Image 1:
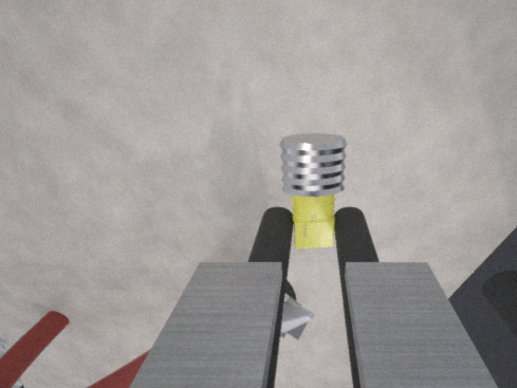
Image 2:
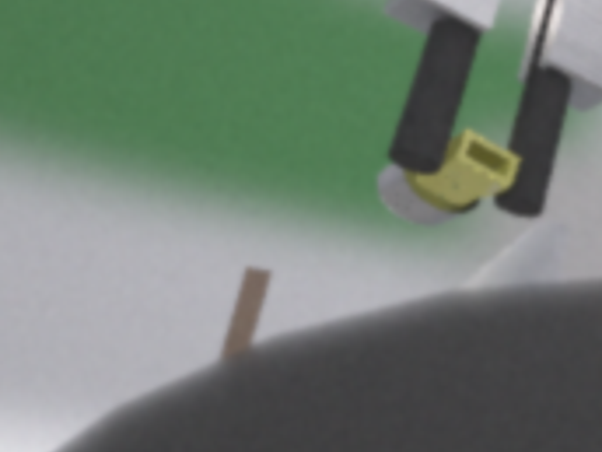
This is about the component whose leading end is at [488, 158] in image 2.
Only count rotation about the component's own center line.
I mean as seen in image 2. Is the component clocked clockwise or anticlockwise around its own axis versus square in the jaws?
clockwise
